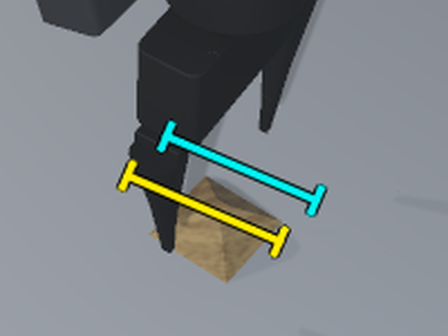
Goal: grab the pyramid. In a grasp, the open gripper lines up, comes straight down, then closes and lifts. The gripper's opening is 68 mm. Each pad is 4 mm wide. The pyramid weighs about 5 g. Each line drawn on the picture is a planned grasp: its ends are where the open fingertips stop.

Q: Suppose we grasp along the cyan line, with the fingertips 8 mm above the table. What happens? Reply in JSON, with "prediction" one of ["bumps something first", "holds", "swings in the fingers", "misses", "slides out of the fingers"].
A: {"prediction": "misses"}
